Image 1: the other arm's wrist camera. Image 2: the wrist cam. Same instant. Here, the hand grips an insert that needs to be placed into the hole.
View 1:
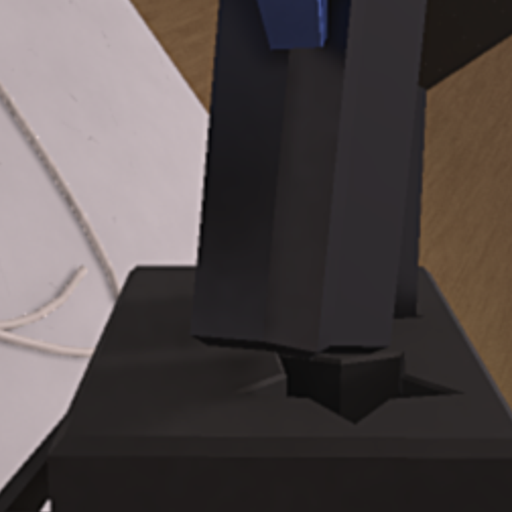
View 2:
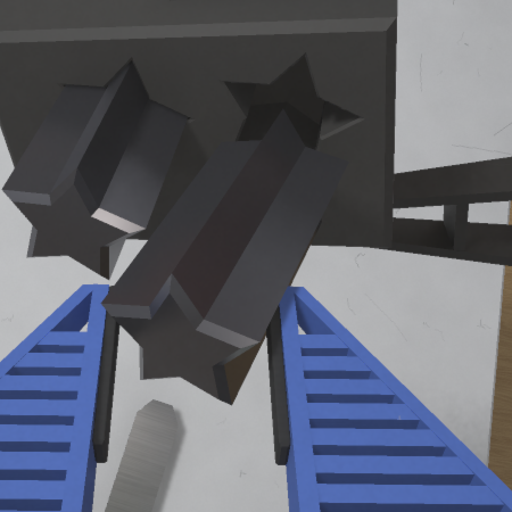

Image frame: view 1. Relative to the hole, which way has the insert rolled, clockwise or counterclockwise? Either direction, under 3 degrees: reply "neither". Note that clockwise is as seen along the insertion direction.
counterclockwise
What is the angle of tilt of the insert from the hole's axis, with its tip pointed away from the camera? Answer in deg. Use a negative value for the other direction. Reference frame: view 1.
-11.0
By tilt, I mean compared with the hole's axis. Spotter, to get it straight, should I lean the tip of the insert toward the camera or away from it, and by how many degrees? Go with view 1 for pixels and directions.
Away from the camera, 11.0°
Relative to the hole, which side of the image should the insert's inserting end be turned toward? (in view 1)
Right
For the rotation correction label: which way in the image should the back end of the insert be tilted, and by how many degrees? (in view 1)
Left, 4.4°
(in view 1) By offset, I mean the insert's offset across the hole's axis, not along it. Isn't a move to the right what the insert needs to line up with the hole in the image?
Yes
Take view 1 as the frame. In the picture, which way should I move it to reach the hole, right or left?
right
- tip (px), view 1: (281, 346)
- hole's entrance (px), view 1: (345, 380)
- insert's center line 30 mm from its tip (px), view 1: (306, 84)
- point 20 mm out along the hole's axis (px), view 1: (350, 211)
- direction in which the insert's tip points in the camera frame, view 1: [-0.09, 0.99, 0.11]
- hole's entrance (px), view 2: (285, 119)
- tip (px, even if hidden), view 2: (285, 166)
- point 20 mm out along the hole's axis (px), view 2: (271, 187)
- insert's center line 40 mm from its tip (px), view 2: (200, 307)
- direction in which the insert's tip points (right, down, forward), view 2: [0.39, -0.56, 0.73]
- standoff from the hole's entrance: 4.1 mm
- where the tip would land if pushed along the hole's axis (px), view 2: (288, 153)
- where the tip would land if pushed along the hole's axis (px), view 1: (281, 379)
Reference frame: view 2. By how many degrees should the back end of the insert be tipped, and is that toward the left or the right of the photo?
11.6°, toward the right.
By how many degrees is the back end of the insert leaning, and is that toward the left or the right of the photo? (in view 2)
11.6°, toward the left.
